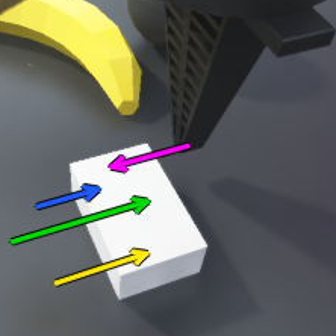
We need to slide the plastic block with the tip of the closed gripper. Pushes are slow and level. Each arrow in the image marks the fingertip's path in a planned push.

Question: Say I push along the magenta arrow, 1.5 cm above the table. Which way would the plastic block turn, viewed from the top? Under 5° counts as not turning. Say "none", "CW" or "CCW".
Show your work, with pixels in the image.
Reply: The push goes from [187, 145] to [112, 166].
In the image, it goes mostly left.
The center of mass is at [133, 217]. Projected to the push's height, it's at [134, 210].
The push's line passes above the center of mass.
Pushing left, above the center of mass, turns it counterclockwise.
Answer: CCW
